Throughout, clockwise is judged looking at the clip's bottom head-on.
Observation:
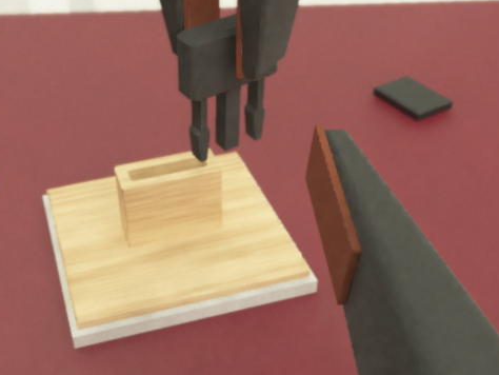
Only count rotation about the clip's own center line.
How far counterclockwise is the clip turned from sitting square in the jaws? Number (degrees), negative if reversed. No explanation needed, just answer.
22

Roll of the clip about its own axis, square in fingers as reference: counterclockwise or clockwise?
Counterclockwise
